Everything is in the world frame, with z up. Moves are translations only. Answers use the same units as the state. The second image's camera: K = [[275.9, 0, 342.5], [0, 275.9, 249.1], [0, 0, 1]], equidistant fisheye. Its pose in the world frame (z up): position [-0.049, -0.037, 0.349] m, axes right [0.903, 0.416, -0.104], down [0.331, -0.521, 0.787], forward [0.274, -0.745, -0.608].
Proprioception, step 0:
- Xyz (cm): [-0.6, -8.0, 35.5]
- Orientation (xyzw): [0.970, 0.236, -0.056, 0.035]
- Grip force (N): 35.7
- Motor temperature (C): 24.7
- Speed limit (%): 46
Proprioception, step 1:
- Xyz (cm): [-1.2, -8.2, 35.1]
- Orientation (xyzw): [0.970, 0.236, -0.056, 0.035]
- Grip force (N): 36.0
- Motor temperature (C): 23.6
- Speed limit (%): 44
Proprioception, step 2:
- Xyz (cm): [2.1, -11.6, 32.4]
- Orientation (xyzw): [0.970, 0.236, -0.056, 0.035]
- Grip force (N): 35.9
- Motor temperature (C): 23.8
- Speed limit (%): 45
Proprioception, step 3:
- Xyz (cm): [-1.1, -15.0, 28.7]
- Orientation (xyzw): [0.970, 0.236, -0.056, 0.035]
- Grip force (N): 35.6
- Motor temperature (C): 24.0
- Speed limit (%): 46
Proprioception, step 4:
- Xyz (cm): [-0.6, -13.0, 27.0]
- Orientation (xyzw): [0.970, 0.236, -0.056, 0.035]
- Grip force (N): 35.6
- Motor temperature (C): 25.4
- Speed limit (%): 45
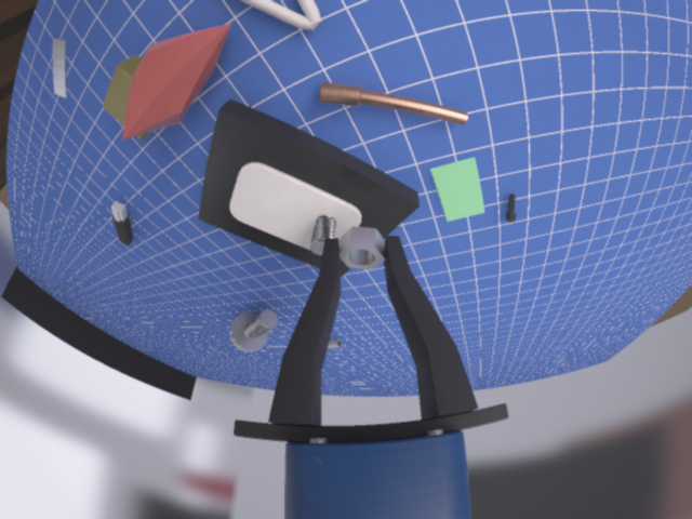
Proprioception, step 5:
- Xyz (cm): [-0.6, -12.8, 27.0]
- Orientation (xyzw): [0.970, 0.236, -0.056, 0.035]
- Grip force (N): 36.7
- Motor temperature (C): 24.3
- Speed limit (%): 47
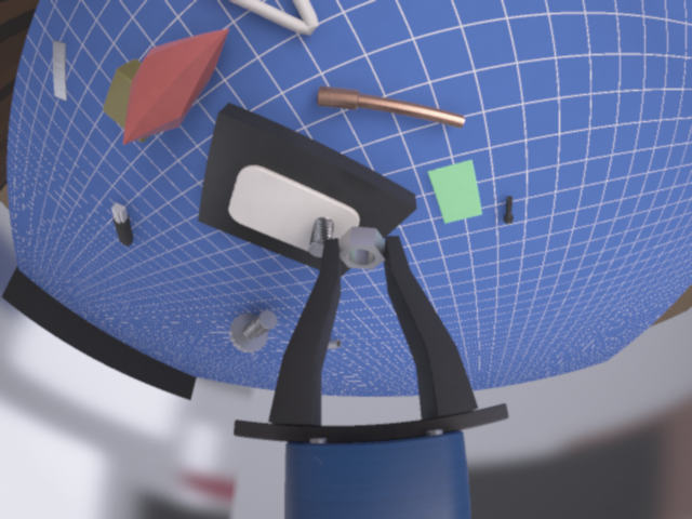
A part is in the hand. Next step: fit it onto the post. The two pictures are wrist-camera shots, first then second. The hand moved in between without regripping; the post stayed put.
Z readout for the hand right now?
27.0

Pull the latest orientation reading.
[0.970, 0.236, -0.056, 0.035]
